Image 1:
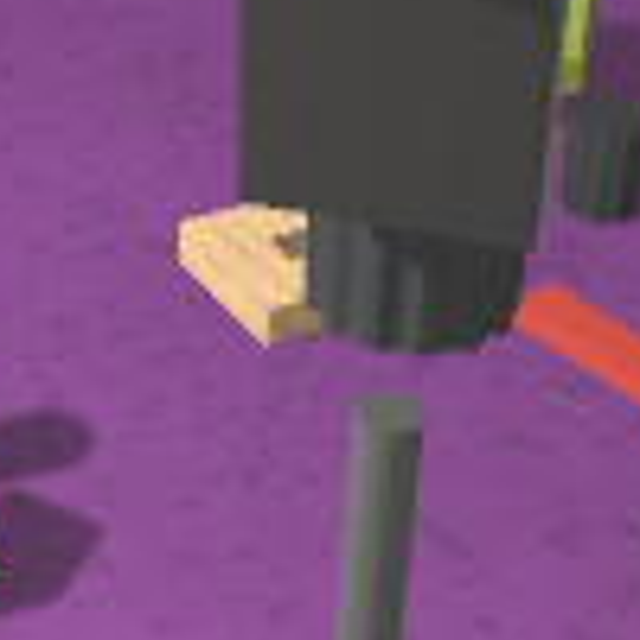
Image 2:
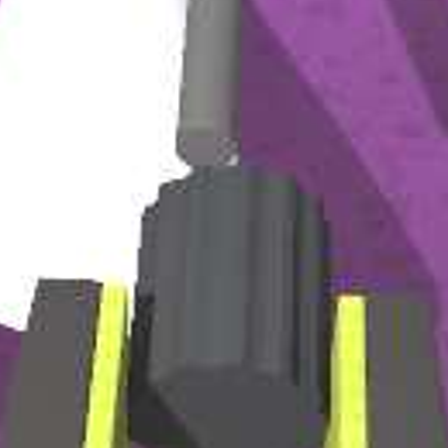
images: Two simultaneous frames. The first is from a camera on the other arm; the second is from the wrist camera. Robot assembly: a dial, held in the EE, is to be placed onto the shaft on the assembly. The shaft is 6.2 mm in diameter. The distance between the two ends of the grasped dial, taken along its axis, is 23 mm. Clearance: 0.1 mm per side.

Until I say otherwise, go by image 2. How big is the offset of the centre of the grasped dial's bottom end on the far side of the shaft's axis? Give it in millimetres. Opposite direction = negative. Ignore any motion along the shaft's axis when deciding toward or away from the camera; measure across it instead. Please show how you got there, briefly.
Image 2: leading end at (236, 226), shaft at (205, 149)
Image 1: leading end at (411, 296), shaft at (389, 411)
Let g be the gap along the axis, d the offset away from image 2's camera, and s the offset to the right in image 2
s ≈ 3.4 mm
In image 2 it looks 7.3 mm out along the axis: 0.72 g + 0.7 d - 0.01 s = 7.3
In image 1 it looks 1.0 mm across the axis (right is positive): 0.98 d + 0.18 s = 1.0
Solving: g = 9.8 mm, d = 0.4 mm
=> 0.4
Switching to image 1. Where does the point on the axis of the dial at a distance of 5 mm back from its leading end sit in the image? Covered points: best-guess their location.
(415, 246)
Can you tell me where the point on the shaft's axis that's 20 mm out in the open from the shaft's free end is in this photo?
(406, 212)
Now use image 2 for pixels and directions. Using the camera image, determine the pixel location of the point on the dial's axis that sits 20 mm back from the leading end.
(228, 394)
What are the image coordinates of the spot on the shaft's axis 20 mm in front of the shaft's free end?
(195, 304)
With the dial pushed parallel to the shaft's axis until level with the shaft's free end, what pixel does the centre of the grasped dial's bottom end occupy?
(239, 154)
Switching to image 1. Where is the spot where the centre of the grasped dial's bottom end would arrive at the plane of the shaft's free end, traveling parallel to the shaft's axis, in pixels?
(402, 390)
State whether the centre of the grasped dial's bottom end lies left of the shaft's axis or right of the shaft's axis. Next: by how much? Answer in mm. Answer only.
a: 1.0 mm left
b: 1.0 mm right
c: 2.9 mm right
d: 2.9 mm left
b
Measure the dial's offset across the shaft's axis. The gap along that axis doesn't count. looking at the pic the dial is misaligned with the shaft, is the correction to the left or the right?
to the left
